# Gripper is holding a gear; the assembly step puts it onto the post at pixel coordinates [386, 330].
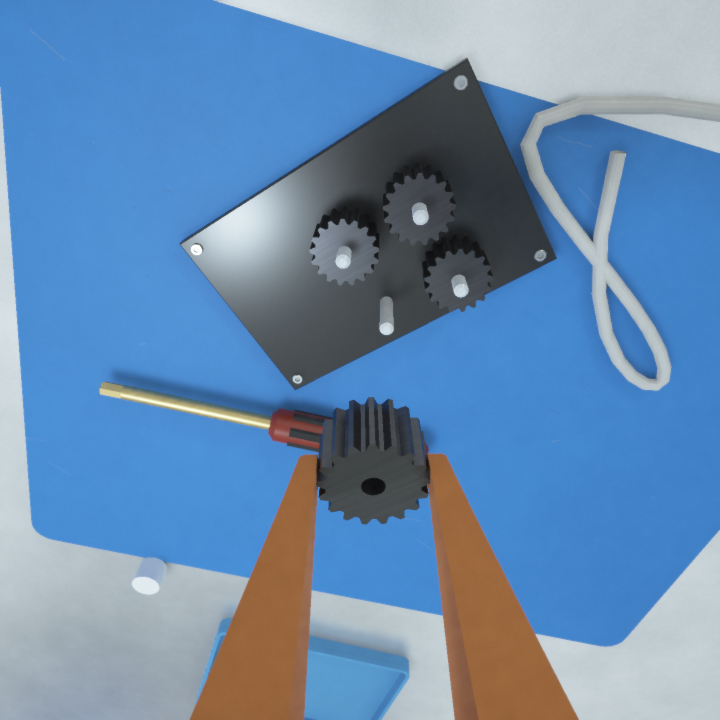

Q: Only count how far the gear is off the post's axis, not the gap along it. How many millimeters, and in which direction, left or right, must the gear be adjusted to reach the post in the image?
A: 4.4 mm, right
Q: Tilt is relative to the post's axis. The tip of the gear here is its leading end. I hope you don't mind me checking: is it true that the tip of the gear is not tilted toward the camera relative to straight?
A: No
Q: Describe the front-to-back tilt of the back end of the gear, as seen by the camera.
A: Leaning away from the camera
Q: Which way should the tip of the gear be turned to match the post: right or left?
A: Right
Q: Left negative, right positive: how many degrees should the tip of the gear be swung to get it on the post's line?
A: 2.3°
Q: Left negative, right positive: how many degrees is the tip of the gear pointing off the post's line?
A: -2.3°
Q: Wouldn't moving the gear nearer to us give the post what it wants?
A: No
